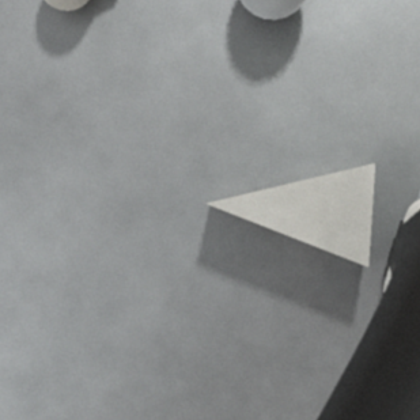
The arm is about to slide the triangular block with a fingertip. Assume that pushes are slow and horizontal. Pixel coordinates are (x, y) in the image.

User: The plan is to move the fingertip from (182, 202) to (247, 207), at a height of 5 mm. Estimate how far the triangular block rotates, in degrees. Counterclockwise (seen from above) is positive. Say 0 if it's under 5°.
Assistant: 0
